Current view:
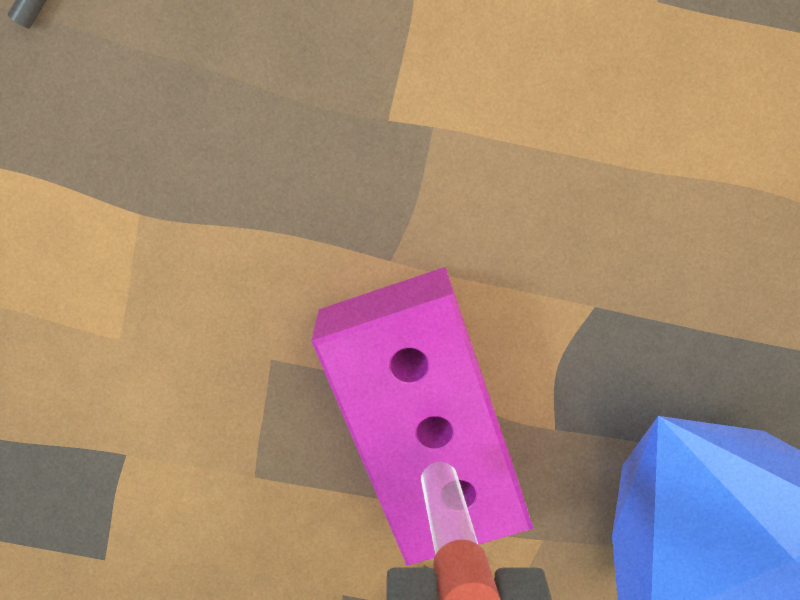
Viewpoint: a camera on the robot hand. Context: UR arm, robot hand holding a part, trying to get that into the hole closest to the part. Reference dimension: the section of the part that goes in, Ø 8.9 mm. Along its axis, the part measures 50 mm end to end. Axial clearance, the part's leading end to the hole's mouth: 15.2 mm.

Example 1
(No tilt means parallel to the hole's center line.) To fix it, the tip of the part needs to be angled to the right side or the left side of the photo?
It needs to be angled to the right side.
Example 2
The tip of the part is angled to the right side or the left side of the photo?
It is angled to the left side.
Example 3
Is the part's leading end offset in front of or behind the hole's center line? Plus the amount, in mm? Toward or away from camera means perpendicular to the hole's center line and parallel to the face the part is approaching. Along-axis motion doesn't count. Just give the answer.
Behind, 3 mm
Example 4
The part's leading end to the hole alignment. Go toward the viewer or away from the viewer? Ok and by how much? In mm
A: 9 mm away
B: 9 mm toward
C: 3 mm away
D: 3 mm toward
D
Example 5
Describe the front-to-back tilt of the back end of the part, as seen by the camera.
Leaning toward the camera
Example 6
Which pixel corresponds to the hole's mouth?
[434, 433]
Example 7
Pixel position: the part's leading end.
[438, 476]
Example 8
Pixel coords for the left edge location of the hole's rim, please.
[416, 435]
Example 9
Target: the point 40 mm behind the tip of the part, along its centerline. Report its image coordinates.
[463, 576]
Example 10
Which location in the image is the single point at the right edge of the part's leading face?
[455, 474]
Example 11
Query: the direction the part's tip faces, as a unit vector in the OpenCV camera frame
[-0.05, -0.23, 0.97]
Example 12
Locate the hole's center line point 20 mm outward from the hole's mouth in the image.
[440, 476]
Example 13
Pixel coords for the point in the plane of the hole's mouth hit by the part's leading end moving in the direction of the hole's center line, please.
[434, 443]
